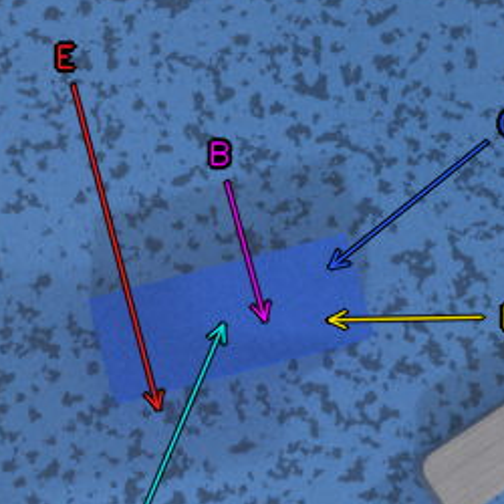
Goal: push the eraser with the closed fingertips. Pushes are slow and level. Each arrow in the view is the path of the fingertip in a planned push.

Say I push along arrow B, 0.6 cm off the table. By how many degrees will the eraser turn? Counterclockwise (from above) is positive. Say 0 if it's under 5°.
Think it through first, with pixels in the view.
The push goes from (226, 182) to (264, 319).
In the view, it goes mostly down.
The center of mass is at (228, 320).
The push's line passes right of the center of mass.
Pushing down, right of the center of mass, turns it clockwise.
Answer: -25
